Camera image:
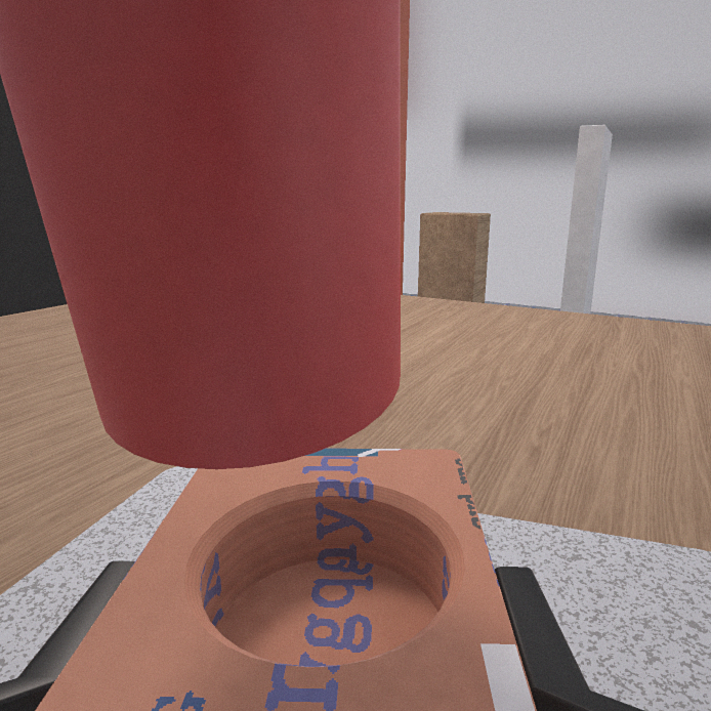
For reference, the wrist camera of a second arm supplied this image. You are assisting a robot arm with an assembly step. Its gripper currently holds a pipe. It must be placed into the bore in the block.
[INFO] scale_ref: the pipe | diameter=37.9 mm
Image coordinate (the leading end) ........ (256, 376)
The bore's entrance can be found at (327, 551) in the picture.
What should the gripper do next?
Tilt the pipe's rear end 3.0° right and 9.7° to the far side, pivoting on its leading end. Shift the pipe 8.9 mm right and 4.3 mm to the far side. Then push it straight in.
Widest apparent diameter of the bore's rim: 253 px
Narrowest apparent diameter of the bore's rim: 165 px
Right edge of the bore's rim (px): (445, 539)
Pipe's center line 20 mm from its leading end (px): (236, 225)
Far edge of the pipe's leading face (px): (260, 321)
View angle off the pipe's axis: 61.8°
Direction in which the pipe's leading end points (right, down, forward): [0.03, 0.90, 0.43]
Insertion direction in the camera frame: [0.00, 0.96, 0.27]
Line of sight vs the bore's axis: 53.2°
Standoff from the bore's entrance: 31.2 mm
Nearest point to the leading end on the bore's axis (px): (322, 363)
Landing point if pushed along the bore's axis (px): (269, 576)
